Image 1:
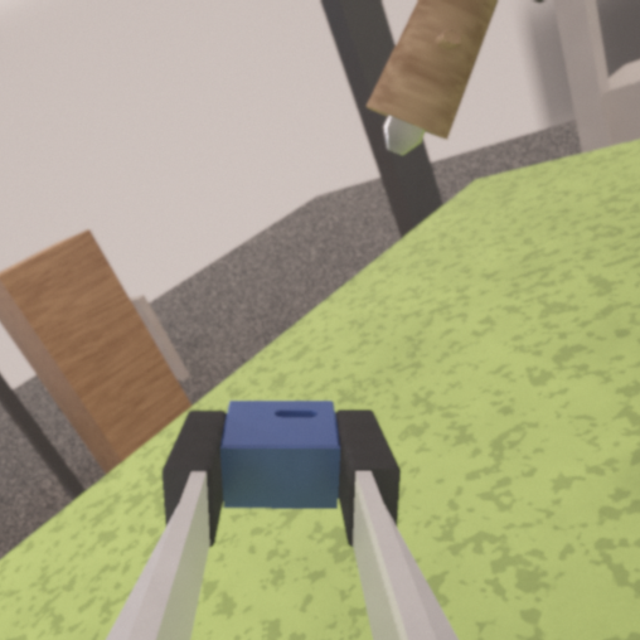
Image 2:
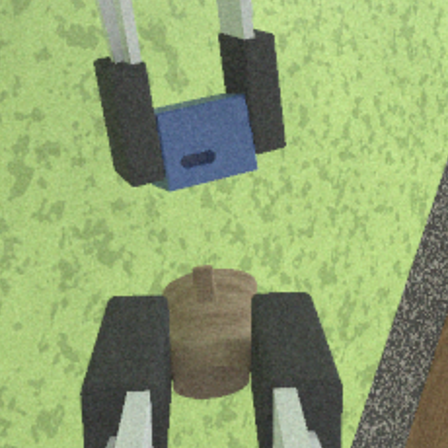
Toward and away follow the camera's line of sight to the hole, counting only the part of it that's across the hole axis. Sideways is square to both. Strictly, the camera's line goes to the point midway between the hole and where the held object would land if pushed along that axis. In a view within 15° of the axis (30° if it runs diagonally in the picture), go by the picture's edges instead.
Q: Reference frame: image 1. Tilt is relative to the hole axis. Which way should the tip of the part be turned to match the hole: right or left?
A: Right

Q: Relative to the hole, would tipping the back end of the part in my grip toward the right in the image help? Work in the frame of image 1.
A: No

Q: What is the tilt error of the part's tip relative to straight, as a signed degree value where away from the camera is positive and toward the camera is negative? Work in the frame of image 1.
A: -4.3°

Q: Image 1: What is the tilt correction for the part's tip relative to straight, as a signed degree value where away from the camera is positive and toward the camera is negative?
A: +4.3°

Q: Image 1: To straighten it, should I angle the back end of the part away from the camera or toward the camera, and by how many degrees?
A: Toward the camera, 4.3 degrees

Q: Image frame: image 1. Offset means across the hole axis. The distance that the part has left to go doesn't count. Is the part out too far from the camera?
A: Yes

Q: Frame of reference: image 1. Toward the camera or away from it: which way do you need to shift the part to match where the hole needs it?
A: Toward

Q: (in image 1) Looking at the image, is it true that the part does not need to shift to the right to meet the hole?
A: Yes

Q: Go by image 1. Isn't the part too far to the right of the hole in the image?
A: Yes

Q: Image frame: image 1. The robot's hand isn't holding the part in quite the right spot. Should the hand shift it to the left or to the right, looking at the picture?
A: It should shift it to the left.
